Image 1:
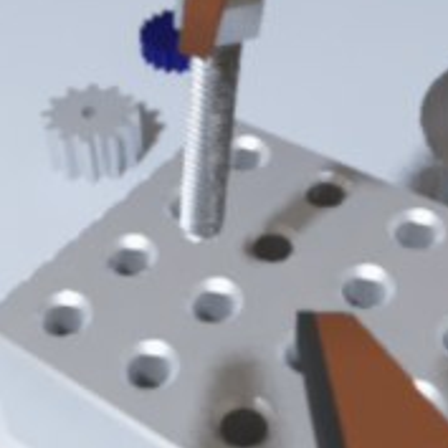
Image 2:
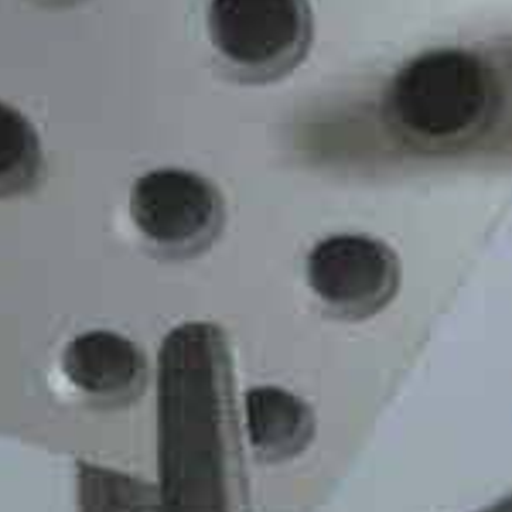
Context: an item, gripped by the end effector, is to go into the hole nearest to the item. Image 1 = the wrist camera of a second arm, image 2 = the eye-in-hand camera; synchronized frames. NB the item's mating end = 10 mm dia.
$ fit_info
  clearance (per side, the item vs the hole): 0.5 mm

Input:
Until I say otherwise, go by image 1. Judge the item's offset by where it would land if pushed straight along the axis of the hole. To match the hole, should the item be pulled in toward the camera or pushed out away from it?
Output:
Pushed out
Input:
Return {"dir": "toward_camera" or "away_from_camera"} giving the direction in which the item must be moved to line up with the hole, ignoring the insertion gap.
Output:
{"dir": "away_from_camera"}
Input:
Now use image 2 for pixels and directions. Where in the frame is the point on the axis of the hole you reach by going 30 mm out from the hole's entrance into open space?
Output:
(160, 354)
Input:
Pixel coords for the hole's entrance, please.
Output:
(168, 214)
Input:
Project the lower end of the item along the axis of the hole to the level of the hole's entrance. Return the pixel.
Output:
(202, 218)
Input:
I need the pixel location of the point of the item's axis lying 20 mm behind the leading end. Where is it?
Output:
(202, 447)
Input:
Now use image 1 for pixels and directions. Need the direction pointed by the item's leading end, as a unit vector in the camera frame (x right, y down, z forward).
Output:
[-0.03, 0.65, 0.76]
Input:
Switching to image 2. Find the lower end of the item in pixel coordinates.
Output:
(197, 354)
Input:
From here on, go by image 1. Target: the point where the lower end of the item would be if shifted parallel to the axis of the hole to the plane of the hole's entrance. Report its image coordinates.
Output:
(206, 313)
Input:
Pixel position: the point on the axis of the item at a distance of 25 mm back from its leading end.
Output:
(208, 146)
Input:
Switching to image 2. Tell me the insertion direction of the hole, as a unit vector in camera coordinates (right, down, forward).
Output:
[0.00, -0.71, 0.71]
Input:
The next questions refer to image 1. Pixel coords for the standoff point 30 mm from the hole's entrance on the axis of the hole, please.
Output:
(208, 212)
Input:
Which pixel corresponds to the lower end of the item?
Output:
(201, 226)
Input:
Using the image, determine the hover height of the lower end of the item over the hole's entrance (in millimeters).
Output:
29.3
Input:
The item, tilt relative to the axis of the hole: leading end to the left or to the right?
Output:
Left
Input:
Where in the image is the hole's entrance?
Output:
(213, 300)
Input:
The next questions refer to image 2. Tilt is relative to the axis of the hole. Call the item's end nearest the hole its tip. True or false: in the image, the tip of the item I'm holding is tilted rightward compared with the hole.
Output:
False
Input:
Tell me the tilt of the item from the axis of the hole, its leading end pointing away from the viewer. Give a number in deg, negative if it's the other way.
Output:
7
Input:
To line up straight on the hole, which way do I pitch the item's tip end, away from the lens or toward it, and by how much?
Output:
Toward the lens, 7°
